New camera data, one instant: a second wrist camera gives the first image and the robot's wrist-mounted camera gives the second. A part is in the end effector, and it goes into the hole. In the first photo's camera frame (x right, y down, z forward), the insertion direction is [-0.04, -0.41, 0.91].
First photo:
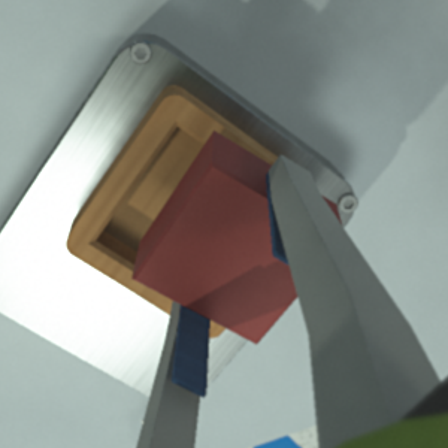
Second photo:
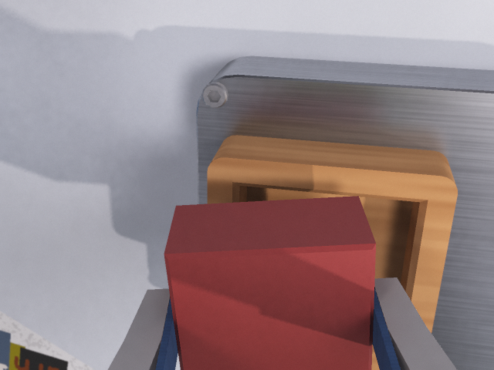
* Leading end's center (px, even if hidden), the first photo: (235, 221)
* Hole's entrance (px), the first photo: (194, 226)
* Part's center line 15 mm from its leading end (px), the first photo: (236, 247)
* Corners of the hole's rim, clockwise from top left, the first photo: (177, 127), (294, 209), (208, 313), (94, 242)
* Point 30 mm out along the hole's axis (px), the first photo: (199, 266)
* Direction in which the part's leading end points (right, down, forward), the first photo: [0.06, -0.53, 0.85]
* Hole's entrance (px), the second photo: (320, 272)
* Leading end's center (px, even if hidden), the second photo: (270, 275)
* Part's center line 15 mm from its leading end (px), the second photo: (272, 314)
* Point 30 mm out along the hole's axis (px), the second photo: (312, 349)
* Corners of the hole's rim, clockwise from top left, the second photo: (238, 188), (420, 205), (397, 350), (236, 329)
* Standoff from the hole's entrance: 12.4 mm
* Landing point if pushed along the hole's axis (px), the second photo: (277, 248)
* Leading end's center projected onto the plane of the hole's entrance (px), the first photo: (231, 207)
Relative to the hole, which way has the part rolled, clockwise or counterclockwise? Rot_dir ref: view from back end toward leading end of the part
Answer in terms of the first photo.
Counterclockwise
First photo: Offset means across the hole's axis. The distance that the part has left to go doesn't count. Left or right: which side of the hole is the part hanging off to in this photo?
right
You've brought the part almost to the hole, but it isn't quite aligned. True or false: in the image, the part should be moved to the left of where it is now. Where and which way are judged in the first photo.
True
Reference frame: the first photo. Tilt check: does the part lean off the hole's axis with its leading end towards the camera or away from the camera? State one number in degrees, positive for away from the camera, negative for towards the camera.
-6.4
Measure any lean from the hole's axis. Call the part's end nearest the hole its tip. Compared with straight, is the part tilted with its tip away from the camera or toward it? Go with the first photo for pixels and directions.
It's tilted with its tip toward the camera.
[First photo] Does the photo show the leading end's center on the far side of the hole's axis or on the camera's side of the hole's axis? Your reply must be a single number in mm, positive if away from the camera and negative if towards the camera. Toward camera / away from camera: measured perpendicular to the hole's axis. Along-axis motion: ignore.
-3.4
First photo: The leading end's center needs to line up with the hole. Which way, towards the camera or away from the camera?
Away
